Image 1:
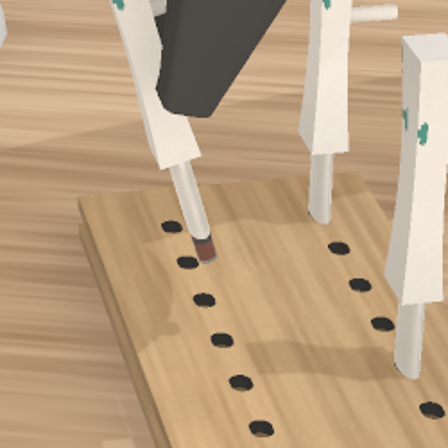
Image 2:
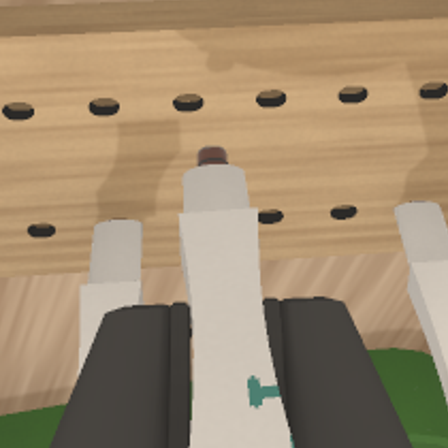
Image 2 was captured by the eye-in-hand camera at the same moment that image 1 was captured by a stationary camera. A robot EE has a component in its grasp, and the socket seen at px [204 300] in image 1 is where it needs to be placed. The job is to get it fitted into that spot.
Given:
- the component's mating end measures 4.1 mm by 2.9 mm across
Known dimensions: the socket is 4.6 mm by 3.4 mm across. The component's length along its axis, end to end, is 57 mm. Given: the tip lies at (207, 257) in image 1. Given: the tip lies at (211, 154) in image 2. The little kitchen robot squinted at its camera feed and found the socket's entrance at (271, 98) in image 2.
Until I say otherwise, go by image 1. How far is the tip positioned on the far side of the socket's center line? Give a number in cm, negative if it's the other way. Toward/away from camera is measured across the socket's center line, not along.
-0.95

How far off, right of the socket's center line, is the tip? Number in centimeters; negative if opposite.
0.04

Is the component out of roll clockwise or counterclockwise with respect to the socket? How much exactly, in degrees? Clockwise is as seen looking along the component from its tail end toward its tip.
0.0°

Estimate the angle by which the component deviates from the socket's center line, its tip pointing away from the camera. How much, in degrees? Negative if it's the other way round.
2.3

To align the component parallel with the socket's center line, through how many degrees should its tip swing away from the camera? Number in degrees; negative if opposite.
-2.3

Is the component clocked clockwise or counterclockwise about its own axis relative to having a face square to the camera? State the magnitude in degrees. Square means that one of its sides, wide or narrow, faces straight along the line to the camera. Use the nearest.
Can't tell exactly from this view: somewhere between 15.0° clockwise and 16.0° counterclockwise. A closer look or another angle would help.
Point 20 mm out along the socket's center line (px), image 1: (206, 187)
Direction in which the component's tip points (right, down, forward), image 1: [0.27, 0.80, 0.54]
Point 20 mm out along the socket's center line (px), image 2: (284, 198)
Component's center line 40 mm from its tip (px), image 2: (231, 367)
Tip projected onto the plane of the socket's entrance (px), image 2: (209, 92)
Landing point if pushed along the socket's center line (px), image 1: (205, 331)
